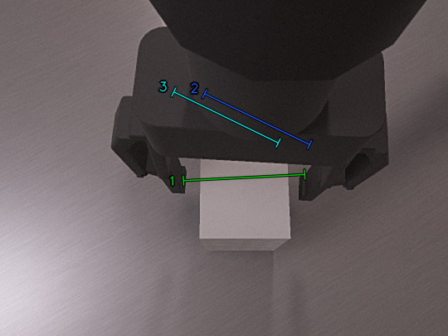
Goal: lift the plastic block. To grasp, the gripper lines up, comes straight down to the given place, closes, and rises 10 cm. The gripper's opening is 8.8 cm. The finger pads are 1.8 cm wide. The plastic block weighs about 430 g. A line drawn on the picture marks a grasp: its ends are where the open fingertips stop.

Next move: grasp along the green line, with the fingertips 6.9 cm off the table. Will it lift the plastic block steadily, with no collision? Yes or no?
Yes
